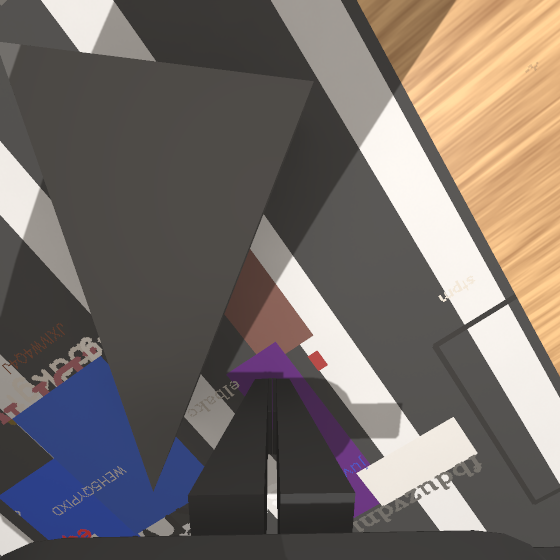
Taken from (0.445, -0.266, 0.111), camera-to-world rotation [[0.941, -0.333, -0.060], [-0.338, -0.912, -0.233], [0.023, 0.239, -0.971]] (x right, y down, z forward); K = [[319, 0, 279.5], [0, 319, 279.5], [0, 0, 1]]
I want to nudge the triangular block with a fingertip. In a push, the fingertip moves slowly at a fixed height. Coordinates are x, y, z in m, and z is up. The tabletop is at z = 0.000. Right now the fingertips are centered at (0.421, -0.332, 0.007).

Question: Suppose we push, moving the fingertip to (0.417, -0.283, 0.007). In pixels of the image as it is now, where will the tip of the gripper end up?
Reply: (211, 279)

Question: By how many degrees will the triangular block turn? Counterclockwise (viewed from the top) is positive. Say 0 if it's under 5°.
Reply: -13
